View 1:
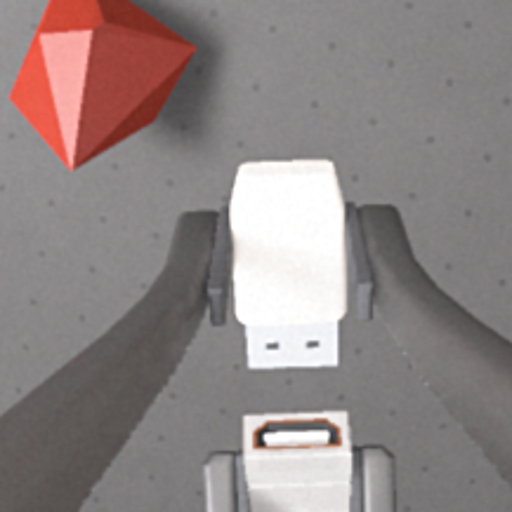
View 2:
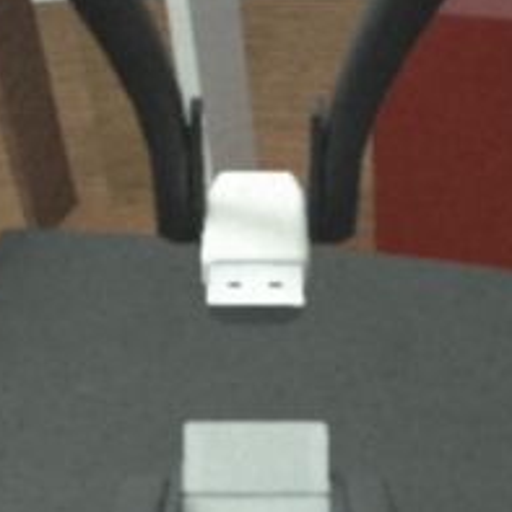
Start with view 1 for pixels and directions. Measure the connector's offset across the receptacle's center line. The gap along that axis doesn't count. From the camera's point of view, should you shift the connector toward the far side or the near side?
The near side
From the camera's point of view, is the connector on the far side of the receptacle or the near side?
The far side
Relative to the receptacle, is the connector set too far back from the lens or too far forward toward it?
Too far back from the lens, 1.6 mm.
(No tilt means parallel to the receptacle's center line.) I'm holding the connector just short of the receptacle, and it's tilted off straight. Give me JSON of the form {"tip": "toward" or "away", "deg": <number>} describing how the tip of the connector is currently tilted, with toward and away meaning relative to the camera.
{"tip": "toward", "deg": 17.8}
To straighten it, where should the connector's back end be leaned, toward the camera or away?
It should be leaned toward the camera.
